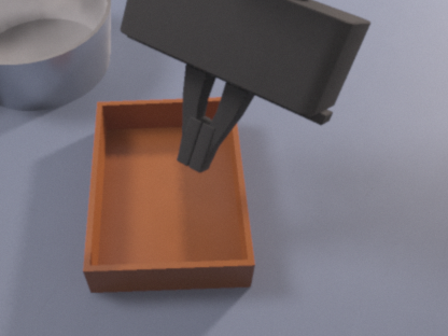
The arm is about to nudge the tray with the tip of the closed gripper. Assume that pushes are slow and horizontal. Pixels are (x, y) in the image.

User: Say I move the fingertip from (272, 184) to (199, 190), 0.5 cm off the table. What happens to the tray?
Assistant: It slides along with almost no turn.
